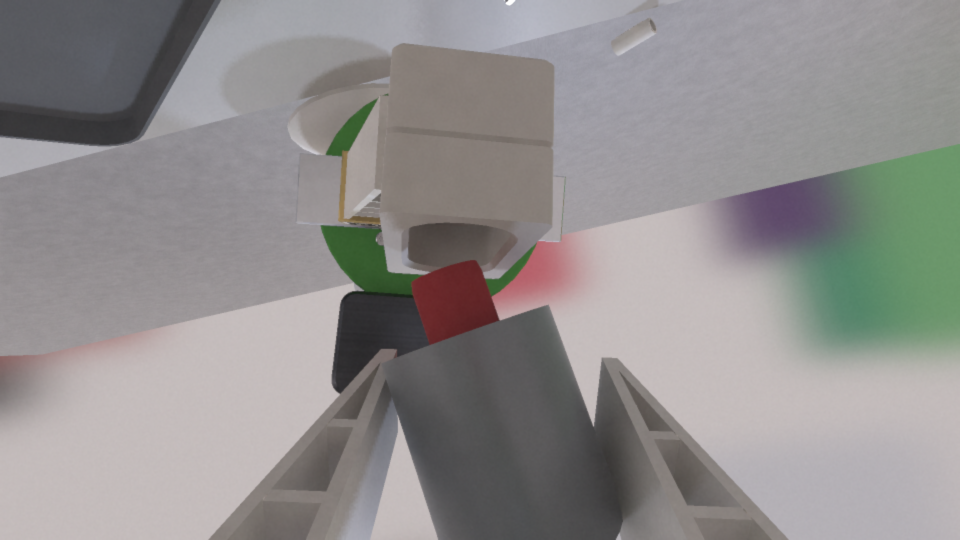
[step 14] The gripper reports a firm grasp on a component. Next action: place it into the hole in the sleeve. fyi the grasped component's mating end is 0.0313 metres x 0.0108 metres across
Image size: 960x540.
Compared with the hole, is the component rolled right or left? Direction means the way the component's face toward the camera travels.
Left
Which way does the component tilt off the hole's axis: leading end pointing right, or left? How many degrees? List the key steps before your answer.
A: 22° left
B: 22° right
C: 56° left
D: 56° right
Leading end at [447, 279]
30 mm back along its center line: [507, 454]
If it were straight, that would be at [437, 468]
The difference has a component of 69.9 px right
At about 6.29 px/mm, that's 69.9 / 6.29 = 11.1 mm
Its tail end leans asin(11.1 / 30) = 22° that way, so its leading end points left
Answer: A
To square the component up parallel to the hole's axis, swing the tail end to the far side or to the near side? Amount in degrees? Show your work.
If it were straight, the component would be seen about 80° from end-on
It's seen about 83° from end-on
Its tail end leans 83 - 80 = 3° to the far side, so its leading end points to the near side
Answer: Near side, 3°
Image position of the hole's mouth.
[453, 253]
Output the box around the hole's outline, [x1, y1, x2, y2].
[407, 224, 510, 272]
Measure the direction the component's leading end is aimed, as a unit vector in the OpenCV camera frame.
[-0.33, -0.94, 0.11]
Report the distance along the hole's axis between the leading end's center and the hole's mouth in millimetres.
4.2 mm
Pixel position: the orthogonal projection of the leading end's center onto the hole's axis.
[452, 278]
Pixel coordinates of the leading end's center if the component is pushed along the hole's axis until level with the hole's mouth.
[448, 254]
